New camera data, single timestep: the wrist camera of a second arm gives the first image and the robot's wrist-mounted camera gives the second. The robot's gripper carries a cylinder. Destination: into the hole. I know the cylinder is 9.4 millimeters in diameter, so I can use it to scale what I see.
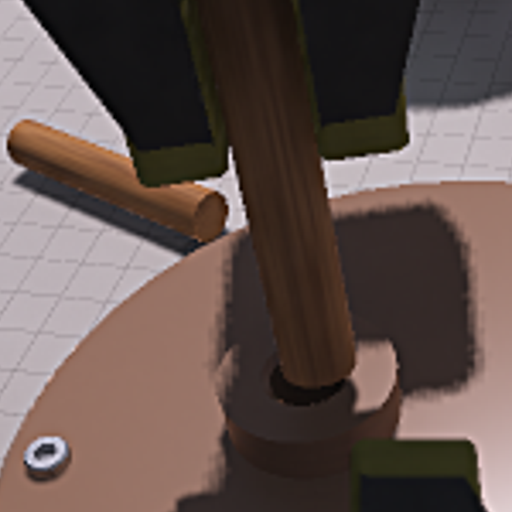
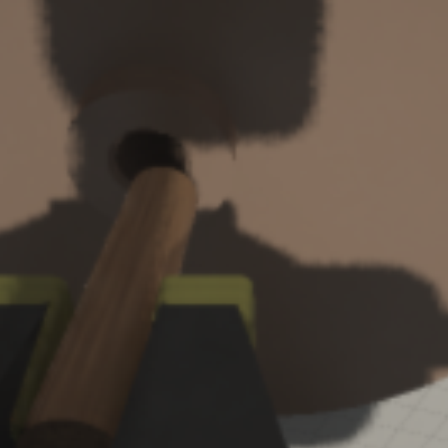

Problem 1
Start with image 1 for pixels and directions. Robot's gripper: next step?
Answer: Tilt the cylinder's back end 11° closer to the camera, pivoting on its tip. Shift the cylinder 2 mm left and 3 mm farther from the camera. Then slide it straight in.
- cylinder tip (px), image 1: (319, 364)
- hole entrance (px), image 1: (306, 372)
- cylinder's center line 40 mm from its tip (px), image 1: (252, 39)
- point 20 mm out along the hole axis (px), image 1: (279, 251)
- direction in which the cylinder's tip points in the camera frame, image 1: [0.14, 0.76, 0.63]
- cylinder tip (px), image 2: (164, 197)
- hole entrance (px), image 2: (149, 164)
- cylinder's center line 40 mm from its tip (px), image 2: (98, 383)
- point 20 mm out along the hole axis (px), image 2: (127, 260)
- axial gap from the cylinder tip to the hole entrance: 4 mm
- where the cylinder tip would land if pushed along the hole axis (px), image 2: (167, 181)
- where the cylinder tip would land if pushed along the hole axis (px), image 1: (324, 385)
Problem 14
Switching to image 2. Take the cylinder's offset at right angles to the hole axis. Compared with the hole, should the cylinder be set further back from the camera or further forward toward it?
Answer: Further forward
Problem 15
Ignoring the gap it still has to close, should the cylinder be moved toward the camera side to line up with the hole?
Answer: Yes
